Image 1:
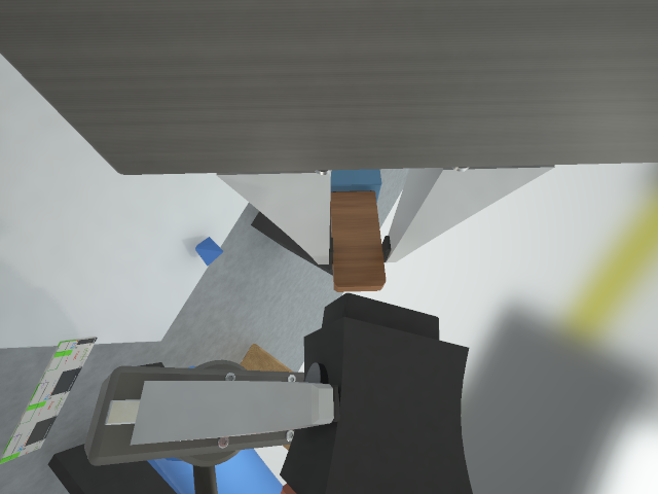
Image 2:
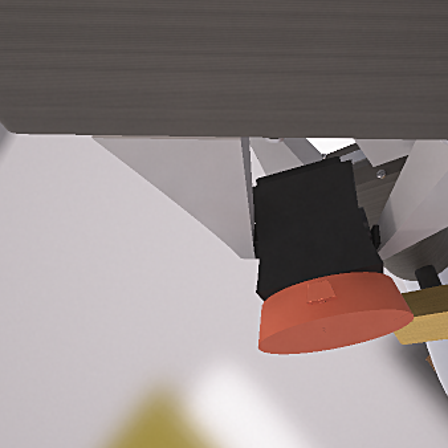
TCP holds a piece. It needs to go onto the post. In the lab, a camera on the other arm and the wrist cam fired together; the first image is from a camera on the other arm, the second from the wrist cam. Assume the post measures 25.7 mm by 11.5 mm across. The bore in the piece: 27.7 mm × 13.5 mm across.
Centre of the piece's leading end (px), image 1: [379, 311]
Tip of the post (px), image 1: [359, 289]
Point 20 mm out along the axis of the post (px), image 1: [362, 329]
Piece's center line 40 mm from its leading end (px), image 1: [371, 444]
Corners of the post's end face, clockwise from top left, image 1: [337, 287], [382, 286], [379, 290], [337, 292]
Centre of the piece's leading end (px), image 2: [301, 181]
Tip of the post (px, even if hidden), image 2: [247, 80]
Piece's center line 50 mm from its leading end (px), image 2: [325, 290]
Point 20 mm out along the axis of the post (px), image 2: [244, 122]
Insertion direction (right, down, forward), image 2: [0.01, -0.90, 0.43]
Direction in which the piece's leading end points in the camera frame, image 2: [-0.14, -0.86, 0.49]
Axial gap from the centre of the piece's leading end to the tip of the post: 21.8 mm
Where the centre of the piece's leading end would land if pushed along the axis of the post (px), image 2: [301, 141]
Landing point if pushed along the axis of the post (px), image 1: [373, 255]
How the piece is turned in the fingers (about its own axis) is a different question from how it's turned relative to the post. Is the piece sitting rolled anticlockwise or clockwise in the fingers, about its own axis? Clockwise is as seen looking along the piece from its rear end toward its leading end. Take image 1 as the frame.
Anticlockwise
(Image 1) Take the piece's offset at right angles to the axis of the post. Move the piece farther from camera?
Yes
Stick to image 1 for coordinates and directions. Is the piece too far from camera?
No
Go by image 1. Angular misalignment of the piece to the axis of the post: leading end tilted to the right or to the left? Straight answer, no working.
Right
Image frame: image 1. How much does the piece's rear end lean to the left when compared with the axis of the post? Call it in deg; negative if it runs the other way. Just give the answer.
+9.5
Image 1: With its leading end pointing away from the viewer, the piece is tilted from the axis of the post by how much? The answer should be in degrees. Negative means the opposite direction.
+3.1
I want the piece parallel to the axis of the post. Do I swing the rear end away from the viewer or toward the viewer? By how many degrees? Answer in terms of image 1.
Away, 3.1°
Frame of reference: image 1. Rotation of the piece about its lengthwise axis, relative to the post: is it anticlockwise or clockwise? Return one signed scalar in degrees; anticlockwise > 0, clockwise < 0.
-20.8
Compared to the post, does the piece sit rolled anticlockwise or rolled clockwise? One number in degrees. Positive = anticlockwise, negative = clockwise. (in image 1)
-20.8
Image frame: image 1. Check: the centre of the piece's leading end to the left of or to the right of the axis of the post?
Right
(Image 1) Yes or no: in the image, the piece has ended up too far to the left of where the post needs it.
No
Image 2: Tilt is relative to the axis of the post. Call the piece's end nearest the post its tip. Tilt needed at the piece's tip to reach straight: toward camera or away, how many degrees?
Toward, 4.5°
